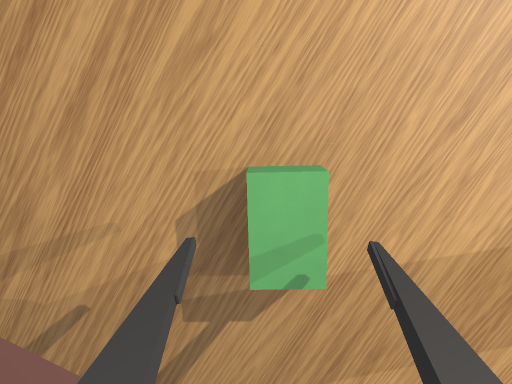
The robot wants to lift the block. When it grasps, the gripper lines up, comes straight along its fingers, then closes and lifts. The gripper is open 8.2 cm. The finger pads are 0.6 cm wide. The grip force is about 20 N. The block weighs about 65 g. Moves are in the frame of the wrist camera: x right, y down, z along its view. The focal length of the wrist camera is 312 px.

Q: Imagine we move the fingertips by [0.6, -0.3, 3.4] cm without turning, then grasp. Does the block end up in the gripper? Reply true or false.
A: true

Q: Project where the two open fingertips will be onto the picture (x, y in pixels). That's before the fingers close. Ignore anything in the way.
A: [216, 226] and [357, 229]

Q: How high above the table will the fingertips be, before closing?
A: 1.0 cm

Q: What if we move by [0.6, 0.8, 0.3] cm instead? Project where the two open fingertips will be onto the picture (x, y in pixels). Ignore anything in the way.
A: [209, 257] and [378, 261]
